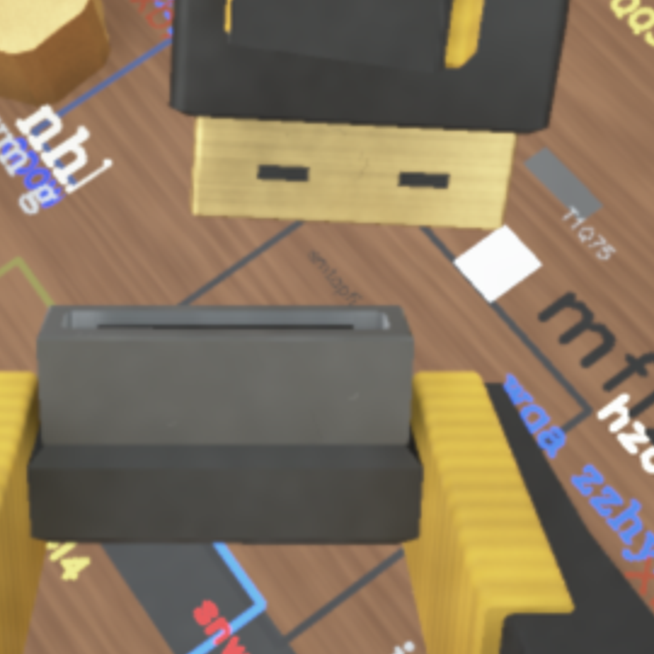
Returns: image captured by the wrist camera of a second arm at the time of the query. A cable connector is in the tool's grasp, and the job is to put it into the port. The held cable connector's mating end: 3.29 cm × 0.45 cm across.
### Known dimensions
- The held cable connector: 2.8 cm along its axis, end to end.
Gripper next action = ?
Swing the cable connector's tail end 4° left and 3° to the far side, pivoting on its leading end. Twist it 2° clockwise, as seen from its tail end. Move the cable connector 12.3 mm left and 8.2 mm to the near side. Then slide it straight in.

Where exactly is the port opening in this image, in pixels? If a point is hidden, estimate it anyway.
[225, 320]

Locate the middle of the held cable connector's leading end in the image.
[345, 216]

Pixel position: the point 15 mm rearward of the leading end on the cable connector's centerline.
[361, 76]

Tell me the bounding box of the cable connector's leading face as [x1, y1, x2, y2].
[189, 201, 504, 231]

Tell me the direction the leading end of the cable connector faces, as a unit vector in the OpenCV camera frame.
[-0.06, 0.91, 0.41]

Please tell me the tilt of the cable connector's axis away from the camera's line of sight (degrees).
71°

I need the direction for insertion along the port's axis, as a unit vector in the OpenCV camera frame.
[0.00, 0.93, 0.36]

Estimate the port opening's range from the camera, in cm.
12.6 cm

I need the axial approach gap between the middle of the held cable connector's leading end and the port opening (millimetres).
8.7 mm

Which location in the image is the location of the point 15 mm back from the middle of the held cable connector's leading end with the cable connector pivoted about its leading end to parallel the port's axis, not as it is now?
[351, 73]

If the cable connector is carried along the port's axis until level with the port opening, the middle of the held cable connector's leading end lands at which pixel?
[342, 294]

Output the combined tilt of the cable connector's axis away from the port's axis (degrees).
5°
